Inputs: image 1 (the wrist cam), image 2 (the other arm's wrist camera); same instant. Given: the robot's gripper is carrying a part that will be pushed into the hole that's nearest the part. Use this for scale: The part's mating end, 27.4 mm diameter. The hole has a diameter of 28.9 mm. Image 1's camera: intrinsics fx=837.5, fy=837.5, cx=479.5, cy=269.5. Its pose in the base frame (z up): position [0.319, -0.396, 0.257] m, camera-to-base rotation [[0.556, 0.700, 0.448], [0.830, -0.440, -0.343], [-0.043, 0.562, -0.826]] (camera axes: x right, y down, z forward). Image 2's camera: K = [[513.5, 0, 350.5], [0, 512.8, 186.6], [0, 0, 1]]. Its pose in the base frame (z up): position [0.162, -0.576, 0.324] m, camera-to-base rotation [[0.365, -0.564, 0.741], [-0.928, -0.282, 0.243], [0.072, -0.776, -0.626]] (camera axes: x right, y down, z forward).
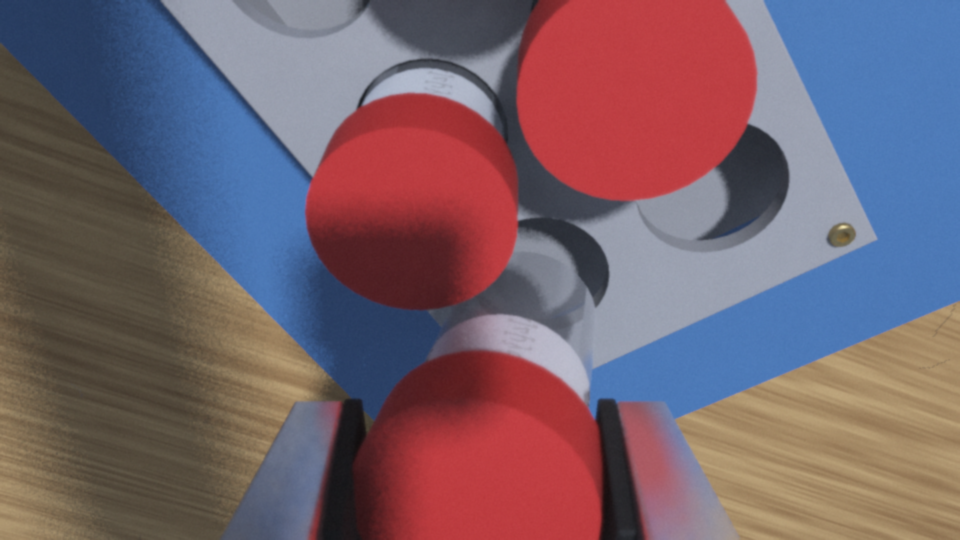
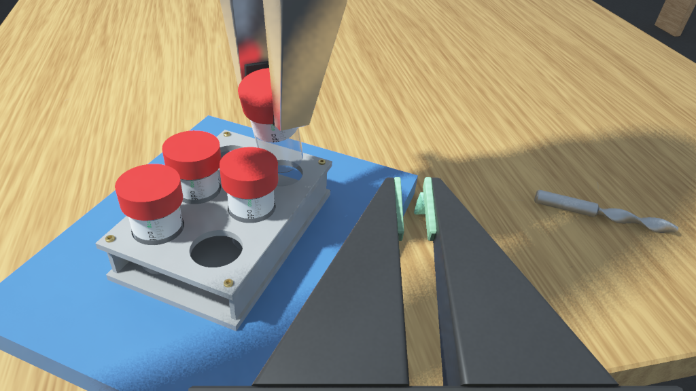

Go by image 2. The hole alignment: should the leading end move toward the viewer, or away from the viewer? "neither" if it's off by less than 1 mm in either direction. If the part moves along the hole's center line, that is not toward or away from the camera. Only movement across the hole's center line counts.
Away

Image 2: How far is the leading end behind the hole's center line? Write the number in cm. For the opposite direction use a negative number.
-0.3

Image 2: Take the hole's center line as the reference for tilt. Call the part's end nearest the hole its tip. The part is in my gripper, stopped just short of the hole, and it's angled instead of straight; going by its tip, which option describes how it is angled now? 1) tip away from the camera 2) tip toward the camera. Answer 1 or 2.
1
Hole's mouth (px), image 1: (539, 277)
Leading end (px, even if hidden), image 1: (525, 316)
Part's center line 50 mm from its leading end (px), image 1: (483, 466)
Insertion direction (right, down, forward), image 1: [0.04, -0.56, 0.83]
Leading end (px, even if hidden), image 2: (282, 158)
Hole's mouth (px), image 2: (281, 172)
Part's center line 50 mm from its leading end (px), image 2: (270, 99)
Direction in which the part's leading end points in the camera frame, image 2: [0.03, 0.62, 0.78]
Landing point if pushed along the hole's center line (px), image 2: (282, 175)
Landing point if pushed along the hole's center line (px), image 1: (525, 274)
